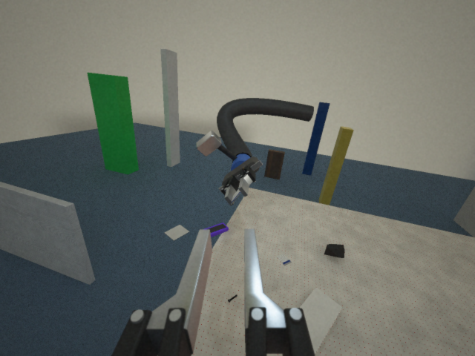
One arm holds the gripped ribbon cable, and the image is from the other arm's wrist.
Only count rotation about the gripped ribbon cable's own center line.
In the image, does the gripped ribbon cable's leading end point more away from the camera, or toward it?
toward
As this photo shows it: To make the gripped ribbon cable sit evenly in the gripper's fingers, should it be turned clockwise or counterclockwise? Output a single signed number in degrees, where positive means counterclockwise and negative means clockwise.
-18
